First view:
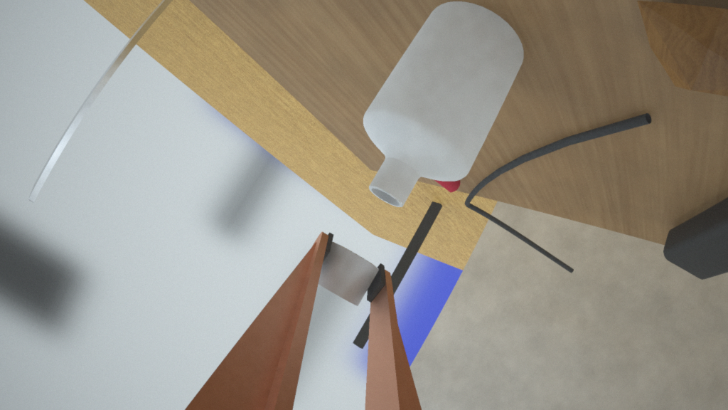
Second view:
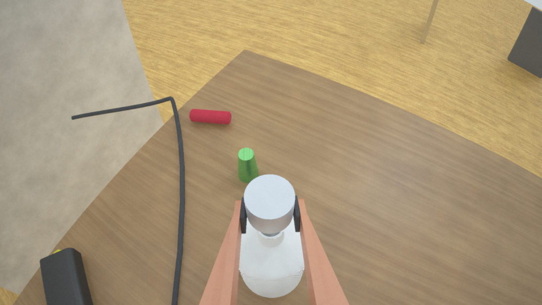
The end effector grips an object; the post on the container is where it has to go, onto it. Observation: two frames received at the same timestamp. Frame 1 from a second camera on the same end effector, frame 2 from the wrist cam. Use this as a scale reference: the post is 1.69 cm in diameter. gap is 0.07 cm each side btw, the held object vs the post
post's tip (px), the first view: (385, 197)
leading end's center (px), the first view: (354, 255)
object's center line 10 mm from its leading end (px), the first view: (342, 276)
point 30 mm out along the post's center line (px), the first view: (350, 257)
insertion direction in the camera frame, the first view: [0.49, -0.84, 0.21]
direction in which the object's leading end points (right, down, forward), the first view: [0.49, -0.84, 0.21]
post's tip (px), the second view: (270, 225)
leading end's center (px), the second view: (270, 212)
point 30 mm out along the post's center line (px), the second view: (269, 202)
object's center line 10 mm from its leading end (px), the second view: (269, 203)
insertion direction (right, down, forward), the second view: [-0.01, 0.60, 0.80]
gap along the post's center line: 28.6 mm
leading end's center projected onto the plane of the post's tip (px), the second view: (270, 233)
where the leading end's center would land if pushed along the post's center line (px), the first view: (388, 196)
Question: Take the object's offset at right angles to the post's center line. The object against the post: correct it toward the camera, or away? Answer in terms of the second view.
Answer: away
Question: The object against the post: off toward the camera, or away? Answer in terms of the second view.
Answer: toward the camera
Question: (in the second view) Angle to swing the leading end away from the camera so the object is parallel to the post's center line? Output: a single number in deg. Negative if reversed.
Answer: 0
